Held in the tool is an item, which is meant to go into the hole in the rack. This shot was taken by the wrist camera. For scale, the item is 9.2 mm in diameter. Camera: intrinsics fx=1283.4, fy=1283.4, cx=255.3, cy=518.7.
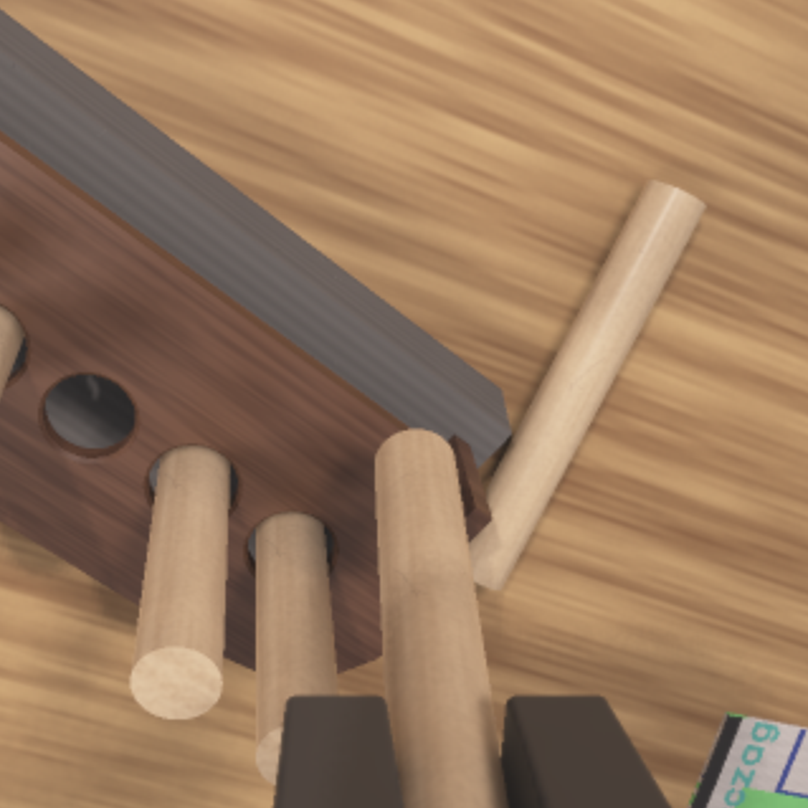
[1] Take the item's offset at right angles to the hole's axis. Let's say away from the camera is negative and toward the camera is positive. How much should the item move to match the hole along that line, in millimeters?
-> -0.9 mm
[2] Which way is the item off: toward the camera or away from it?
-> Toward the camera, 0.9 mm.
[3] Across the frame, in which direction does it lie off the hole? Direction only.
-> right
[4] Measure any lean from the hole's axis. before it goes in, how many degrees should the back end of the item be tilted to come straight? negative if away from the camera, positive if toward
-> +2°
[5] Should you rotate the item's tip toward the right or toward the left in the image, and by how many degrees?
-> Toward the left, 3°
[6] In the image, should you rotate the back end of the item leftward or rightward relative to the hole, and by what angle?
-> Rightward, 3°
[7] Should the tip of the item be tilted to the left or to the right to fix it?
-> The tip should be tilted to the left.
